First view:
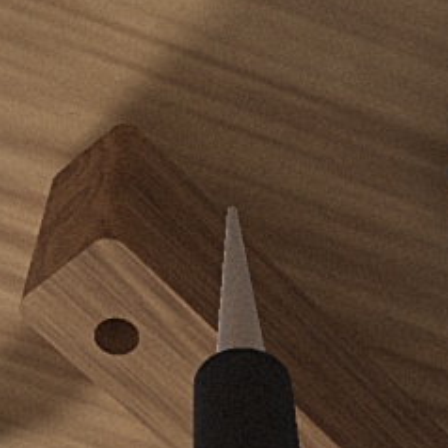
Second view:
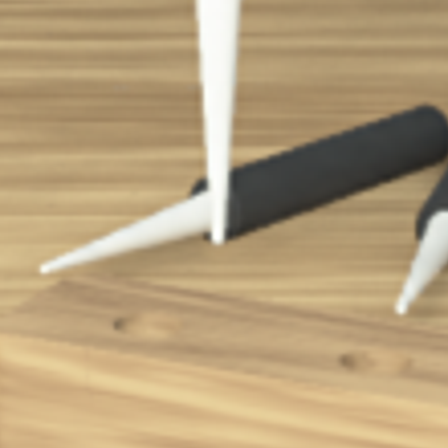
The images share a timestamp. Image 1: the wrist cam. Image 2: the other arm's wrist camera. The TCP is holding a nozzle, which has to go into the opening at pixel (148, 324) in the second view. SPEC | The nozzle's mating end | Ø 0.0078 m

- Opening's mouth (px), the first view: (116, 336)
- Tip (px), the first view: (232, 209)
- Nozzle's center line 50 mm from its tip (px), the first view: (242, 390)
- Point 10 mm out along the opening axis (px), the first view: (112, 369)
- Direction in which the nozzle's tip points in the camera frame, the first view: [0.10, -0.45, 0.89]
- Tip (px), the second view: (218, 240)
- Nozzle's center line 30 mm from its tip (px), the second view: (219, 24)
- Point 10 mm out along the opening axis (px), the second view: (148, 248)
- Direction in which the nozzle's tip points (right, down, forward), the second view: [-0.01, 0.95, 0.32]
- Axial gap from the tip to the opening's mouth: 0.01 cm
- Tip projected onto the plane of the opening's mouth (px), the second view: (218, 241)
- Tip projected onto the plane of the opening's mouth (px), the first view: (232, 209)

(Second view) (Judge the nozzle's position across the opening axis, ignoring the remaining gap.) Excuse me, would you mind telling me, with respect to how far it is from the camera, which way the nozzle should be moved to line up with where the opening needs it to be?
Nearer the camera

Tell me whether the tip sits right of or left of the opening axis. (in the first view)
Right

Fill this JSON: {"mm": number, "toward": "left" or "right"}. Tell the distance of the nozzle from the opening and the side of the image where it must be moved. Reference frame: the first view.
{"mm": 20.4, "toward": "left"}
